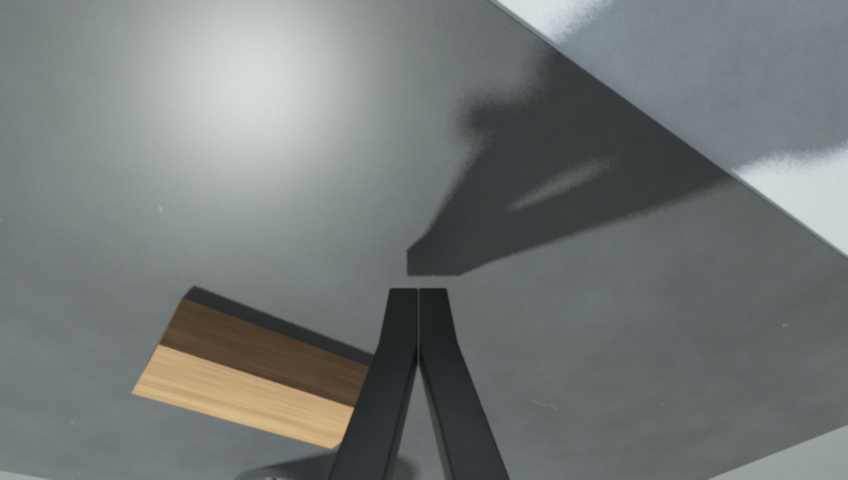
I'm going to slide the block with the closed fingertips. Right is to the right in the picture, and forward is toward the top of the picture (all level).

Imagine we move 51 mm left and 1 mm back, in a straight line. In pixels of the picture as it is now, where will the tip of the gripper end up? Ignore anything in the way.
[252, 305]

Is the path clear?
Yes
